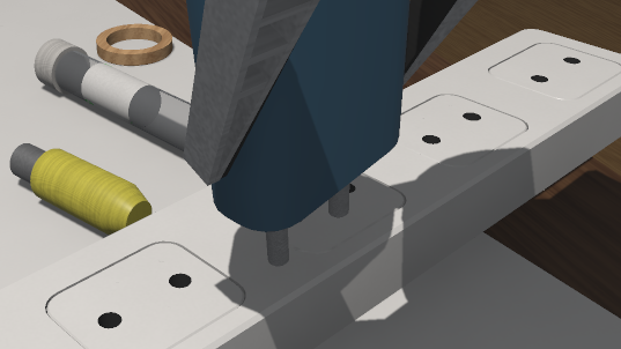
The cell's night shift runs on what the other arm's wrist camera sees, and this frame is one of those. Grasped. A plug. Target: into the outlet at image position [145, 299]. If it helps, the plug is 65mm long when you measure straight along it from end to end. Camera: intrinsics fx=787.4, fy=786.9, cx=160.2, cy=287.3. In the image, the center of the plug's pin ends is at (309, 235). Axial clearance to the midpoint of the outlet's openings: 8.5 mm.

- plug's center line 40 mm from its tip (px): (305, 68)
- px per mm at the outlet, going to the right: 4.7
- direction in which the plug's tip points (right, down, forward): [0.15, 0.68, 0.71]
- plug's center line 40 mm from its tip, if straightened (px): (329, 54)
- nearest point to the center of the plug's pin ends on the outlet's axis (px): (144, 268)
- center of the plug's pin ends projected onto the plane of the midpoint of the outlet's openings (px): (305, 267)
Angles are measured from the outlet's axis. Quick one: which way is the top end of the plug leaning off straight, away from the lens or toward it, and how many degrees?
Toward the lens, 7°
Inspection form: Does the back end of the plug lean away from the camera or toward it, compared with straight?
The back end leans 7° toward the camera.
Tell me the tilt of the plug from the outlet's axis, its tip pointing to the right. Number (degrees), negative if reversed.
6
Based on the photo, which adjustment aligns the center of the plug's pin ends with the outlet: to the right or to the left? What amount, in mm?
left, 34 mm
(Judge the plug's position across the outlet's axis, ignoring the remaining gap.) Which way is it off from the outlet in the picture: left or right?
Right
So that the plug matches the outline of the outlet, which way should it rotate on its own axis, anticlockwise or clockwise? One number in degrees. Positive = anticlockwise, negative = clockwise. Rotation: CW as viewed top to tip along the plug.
-1
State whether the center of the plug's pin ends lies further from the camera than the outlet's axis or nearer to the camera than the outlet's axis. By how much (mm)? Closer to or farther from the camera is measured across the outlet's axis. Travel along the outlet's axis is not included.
further, 13 mm
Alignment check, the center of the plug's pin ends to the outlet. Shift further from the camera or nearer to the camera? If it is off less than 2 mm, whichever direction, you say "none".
nearer
